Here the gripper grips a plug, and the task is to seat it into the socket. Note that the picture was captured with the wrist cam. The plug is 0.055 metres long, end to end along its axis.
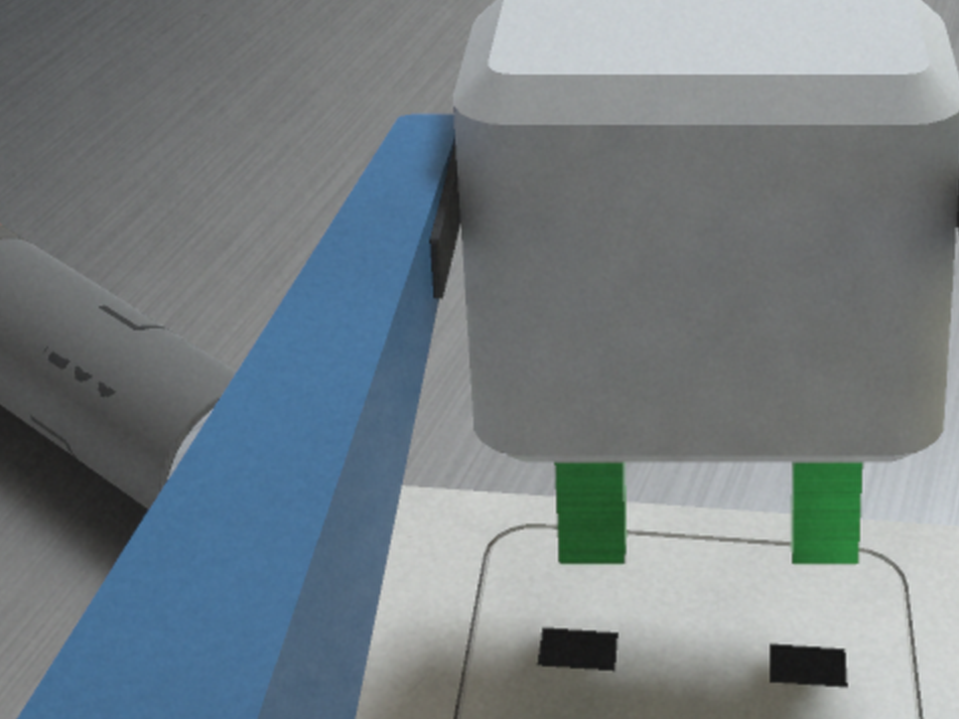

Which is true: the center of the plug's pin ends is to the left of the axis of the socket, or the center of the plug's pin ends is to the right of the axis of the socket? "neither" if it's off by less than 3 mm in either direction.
neither

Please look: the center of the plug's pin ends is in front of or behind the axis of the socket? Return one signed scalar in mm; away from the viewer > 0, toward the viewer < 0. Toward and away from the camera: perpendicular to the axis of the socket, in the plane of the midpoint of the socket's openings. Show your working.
Tip at (708,554), socket at (693,657)
Gap along the axis ≈ 9.0 mm
Pushed straight in, it lands at (701,626)
Its miss has a component of 31.4 px away from the viewer
Scale that way ≈ 7.5 px/mm
Offset = 31.4 / 7.5 = 4.2 mm
So: +4.2

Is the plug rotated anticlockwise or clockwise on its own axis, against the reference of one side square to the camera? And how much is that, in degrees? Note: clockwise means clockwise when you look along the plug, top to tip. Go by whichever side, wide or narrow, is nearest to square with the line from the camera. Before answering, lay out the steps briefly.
Across its tip, its midline runs from (560,554) to (857,554)
Square to the camera, that would run from (560,554) to (857,554)
So it's rolled about 0°
So: 0°

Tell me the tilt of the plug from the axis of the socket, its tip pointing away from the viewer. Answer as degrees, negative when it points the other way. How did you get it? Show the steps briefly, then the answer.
If it were straight, the plug would be seen about 49° from end-on
It's seen about 50° from end-on
Its top leans 50 - 49 = 1° away from the viewer, so its tip points toward the viewer
So: -1

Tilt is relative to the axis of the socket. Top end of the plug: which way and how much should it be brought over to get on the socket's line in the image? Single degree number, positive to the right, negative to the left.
5°
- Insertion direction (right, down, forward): [-0.08, 0.90, 0.42]
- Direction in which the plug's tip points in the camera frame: [0.00, 0.91, 0.41]
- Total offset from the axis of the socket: 4.2 mm
